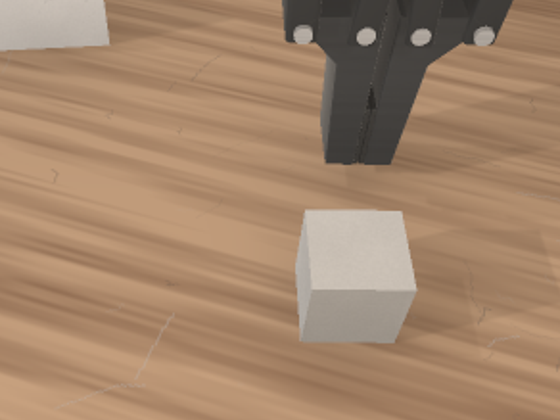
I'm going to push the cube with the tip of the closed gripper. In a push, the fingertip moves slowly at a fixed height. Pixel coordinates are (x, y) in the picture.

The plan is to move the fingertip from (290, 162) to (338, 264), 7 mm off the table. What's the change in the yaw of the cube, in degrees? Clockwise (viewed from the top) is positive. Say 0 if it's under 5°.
0
